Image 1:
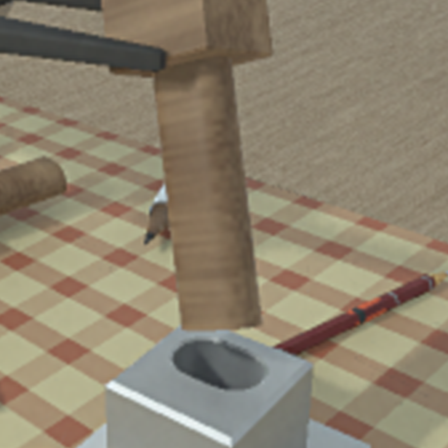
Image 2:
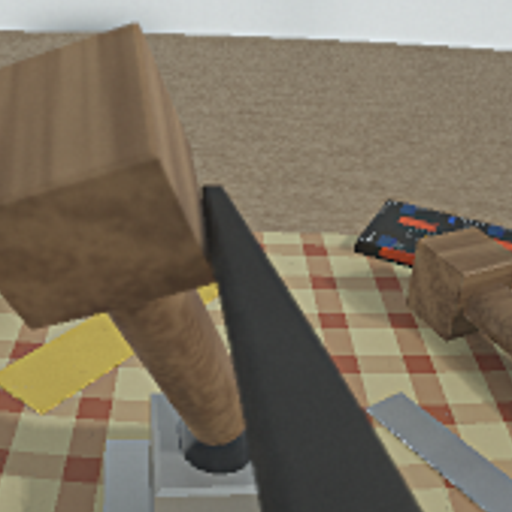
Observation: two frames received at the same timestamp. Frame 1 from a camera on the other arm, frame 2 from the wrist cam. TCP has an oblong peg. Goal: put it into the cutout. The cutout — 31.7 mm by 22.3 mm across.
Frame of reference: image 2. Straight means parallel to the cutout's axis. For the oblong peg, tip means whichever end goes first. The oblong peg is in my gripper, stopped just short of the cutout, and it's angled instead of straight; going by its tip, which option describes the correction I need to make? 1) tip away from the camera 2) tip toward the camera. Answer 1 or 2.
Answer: 2
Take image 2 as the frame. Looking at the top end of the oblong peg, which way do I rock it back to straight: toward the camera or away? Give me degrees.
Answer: Away from the camera, 26°
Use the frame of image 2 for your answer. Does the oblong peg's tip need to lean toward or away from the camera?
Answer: It needs to lean toward the camera.
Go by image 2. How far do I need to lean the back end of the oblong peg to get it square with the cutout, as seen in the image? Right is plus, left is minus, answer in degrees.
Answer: 16°
